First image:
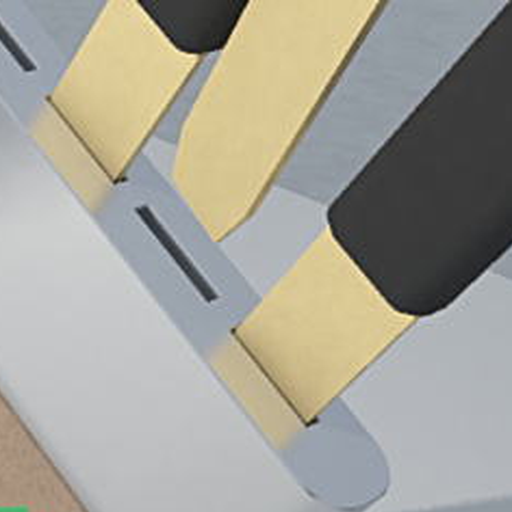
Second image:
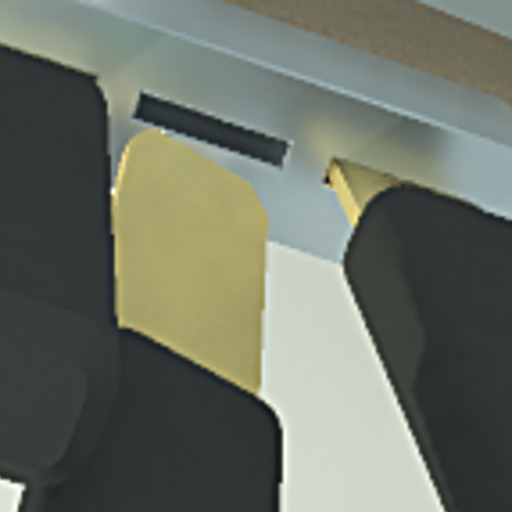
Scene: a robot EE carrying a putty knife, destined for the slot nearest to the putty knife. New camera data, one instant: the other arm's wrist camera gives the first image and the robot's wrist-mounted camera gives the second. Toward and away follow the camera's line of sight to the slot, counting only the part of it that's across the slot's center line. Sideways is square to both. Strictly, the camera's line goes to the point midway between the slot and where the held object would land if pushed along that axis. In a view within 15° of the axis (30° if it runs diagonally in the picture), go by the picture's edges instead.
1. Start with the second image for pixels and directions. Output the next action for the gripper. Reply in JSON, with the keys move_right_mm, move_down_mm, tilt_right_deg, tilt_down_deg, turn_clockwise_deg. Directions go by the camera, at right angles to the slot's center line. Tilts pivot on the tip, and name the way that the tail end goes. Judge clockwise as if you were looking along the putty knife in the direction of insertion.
{"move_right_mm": 1.7, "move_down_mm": -1.1, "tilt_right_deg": 5, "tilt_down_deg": -6, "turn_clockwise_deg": -10}
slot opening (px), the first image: (177, 252)
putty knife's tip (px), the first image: (195, 209)
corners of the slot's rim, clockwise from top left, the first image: (135, 209), (148, 205), (221, 296), (208, 301)
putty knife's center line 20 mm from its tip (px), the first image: (255, 105)
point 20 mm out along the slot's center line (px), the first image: (252, 157)
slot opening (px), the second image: (211, 131)
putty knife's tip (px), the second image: (199, 158)
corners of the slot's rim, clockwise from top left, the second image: (141, 92), (290, 143), (280, 168), (133, 118)
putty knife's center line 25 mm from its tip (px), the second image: (187, 246)
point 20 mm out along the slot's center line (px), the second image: (223, 173)
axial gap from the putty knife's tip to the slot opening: 8.5 mm
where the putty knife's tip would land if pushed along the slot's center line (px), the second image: (195, 141)
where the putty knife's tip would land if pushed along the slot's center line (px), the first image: (165, 248)
